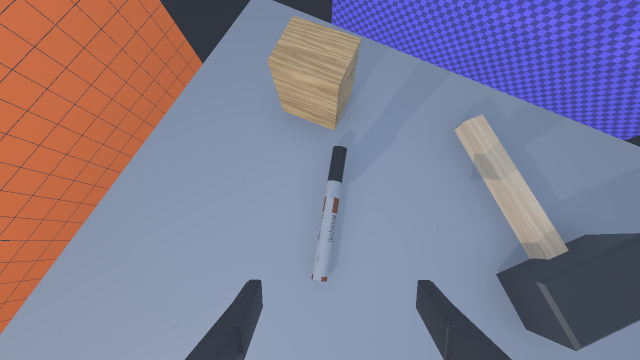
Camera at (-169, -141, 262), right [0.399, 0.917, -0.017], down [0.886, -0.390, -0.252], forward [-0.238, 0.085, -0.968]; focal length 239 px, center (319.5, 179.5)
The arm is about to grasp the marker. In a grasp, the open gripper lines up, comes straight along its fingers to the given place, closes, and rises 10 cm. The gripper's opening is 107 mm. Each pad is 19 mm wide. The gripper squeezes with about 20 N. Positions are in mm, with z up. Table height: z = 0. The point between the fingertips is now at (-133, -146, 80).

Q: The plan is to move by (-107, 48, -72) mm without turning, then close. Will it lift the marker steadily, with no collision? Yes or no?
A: Yes

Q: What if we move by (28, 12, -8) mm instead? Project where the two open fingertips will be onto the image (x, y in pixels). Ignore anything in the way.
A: (294, 323) and (446, 323)

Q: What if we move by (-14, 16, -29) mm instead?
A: (283, 261) and (412, 261)
